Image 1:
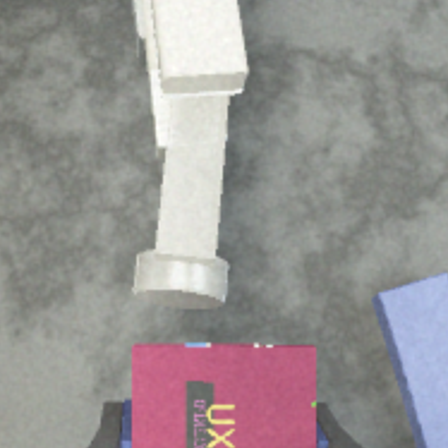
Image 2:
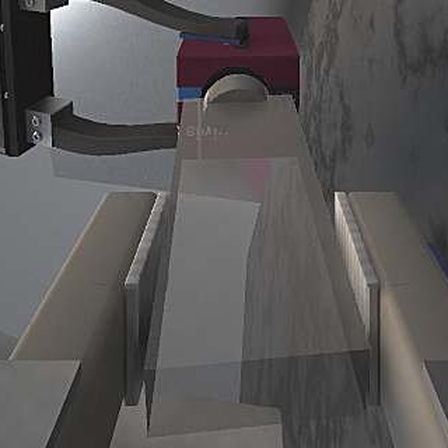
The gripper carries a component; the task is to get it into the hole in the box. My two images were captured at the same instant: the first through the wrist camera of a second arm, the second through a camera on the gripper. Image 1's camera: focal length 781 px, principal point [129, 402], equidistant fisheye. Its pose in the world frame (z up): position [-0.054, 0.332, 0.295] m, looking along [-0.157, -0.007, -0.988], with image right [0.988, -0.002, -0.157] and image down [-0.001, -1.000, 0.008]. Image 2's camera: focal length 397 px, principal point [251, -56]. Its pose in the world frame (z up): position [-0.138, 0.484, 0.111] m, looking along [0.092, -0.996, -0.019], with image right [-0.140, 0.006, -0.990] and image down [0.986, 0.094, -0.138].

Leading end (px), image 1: [178, 299]
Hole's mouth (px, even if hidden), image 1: [203, 352]
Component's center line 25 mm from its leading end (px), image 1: [188, 203]
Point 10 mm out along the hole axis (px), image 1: [202, 312]
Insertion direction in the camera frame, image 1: [0.00, 1.00, -0.03]
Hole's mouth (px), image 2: [236, 100]
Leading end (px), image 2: [237, 103]
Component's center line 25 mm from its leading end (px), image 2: [241, 156]
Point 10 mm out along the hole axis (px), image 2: [236, 114]
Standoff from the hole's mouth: 0.0131 m
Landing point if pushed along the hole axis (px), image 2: [237, 85]
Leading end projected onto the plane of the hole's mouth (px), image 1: [179, 352]

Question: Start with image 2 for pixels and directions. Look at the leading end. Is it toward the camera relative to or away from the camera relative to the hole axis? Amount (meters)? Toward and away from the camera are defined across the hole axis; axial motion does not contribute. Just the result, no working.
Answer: 0.0058 m toward

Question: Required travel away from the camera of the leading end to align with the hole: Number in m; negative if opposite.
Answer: 0.0058

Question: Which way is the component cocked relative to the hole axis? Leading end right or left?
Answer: Left

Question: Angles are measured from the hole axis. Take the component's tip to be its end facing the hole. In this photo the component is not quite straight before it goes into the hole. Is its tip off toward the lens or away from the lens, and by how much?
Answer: Toward the lens, 6°
